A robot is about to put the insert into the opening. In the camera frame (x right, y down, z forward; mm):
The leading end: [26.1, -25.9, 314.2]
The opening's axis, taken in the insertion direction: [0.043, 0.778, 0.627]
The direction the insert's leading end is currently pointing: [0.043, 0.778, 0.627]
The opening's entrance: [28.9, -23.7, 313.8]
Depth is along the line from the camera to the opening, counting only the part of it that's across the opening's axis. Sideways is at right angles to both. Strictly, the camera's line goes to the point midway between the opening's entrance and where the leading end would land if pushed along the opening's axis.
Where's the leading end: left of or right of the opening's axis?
left
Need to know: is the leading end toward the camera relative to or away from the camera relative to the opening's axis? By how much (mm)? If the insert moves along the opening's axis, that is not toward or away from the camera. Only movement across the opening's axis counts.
away, 1 mm
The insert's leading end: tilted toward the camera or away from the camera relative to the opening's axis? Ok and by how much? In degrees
0°
